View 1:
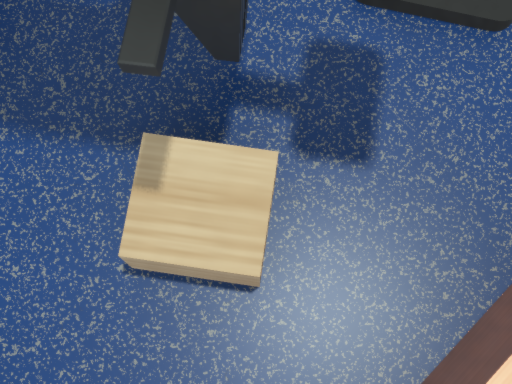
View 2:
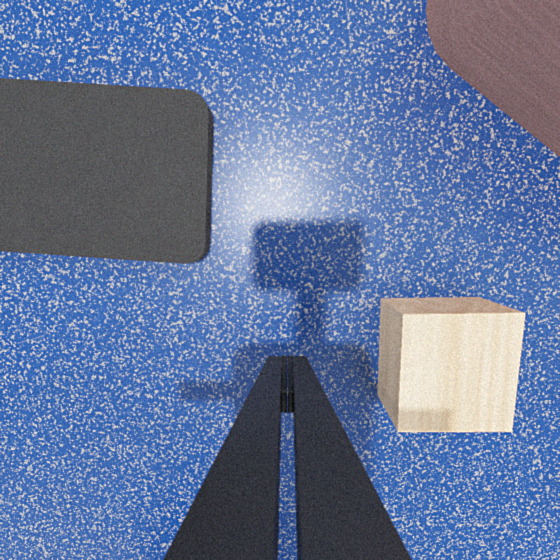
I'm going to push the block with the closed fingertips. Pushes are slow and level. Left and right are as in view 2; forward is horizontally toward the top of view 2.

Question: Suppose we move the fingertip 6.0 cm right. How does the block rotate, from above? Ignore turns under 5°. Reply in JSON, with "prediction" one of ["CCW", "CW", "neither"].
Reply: {"prediction": "neither"}
